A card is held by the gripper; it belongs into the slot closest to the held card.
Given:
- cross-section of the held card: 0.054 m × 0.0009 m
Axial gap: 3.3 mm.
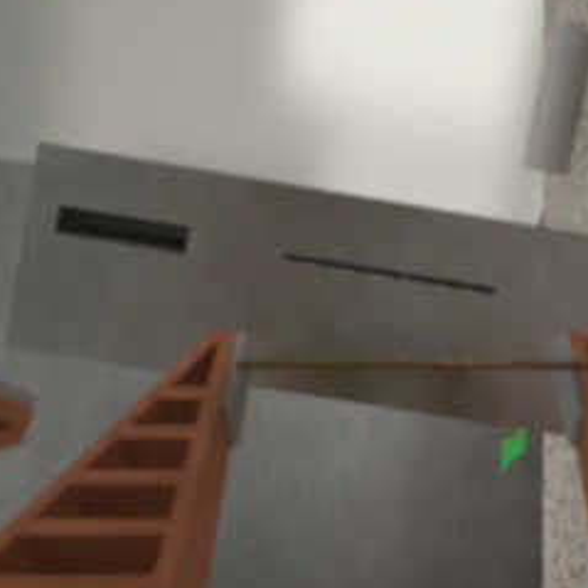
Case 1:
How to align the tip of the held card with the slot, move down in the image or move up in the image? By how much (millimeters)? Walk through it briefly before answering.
Tip at [372, 360], slot at [390, 273]
Gap along the axis ≈ 3.3 mm
Pushed straight in, it lands at [372, 360]
Its miss has a component of 86.4 px down in the image
Scale that way ≈ 3.99 px/mm
Offset = 86.4 / 3.99 = 21.7 mm
Answer: up, 21.7 mm
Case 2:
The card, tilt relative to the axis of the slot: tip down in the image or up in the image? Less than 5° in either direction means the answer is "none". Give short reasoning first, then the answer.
Tip at [372, 360]
50 mm back along its center line: [401, 362]
If it were straight, that would be at [368, 358]
The difference has a component of 4.7 px down in the image
At about 5.5 px/mm, that's 4.7 / 5.5 = 0.9 mm
Its tail end leans asin(0.9 / 50) = 1° that way, so its tip points up in the image
Answer: none
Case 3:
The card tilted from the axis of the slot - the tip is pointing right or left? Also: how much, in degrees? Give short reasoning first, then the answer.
Tip at [372, 360]
50 mm back along its center line: [401, 362]
If it were straight, that would be at [368, 358]
The difference has a component of 32.6 px right
At about 5.51 px/mm, that's 32.6 / 5.51 = 5.9 mm
Its tail end leans asin(5.9 / 50) = 7° that way, so its tip points left
Answer: left, 7°
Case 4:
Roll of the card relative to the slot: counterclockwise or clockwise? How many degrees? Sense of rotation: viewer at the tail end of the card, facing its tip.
counterclockwise, 9°
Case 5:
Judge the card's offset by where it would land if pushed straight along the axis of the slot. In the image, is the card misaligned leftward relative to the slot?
Yes
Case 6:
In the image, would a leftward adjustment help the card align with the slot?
No
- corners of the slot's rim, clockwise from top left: [286, 253], [494, 288], [494, 293], [285, 259]
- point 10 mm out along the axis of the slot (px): [391, 268]
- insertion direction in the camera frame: [-0.04, 0.01, 1.00]
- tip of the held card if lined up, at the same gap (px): [390, 272]
